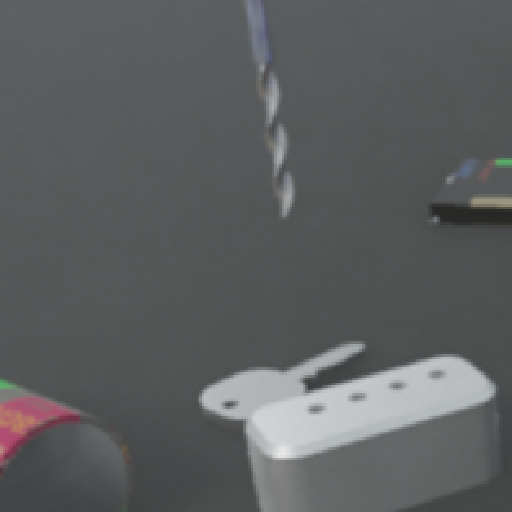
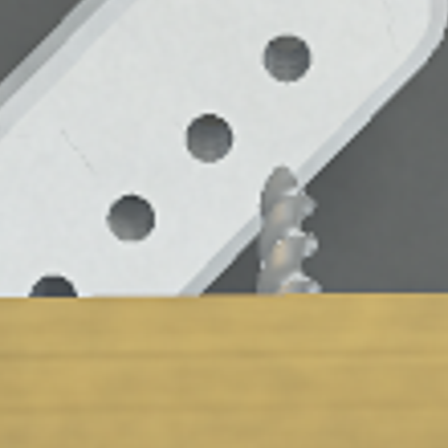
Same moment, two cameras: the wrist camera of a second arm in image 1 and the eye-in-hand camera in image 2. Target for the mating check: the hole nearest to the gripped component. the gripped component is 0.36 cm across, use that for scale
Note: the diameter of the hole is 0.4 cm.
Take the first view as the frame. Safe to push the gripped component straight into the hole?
Yes. It's lined up and straight, so slide it straight in.
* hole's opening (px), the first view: x=316, y=408
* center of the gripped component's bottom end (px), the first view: x=286, y=213
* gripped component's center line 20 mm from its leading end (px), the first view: x=270, y=107
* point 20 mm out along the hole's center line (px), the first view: x=302, y=319
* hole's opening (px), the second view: x=287, y=58
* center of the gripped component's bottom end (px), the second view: x=287, y=190
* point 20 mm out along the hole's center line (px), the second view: x=287, y=114
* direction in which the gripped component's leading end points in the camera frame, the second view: [-0.02, -0.02, 1.00]
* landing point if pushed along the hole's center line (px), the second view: x=287, y=58
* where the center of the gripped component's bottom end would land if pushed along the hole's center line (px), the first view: x=316, y=408
